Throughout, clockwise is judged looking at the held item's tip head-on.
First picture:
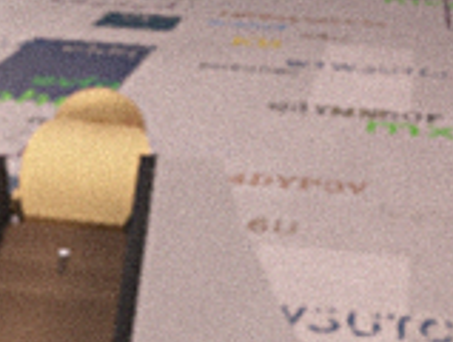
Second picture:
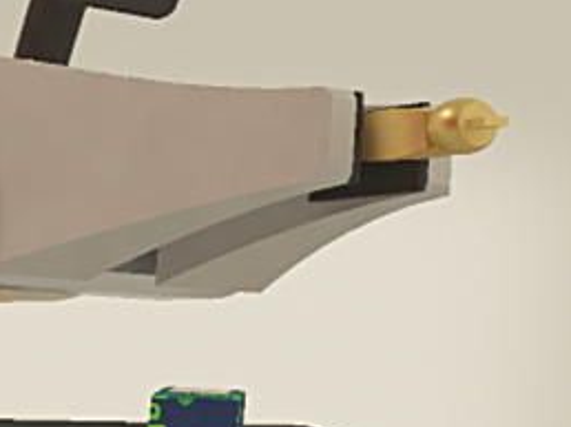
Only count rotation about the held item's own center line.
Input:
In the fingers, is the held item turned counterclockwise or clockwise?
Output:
Counterclockwise
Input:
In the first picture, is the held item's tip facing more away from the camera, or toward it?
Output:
Away
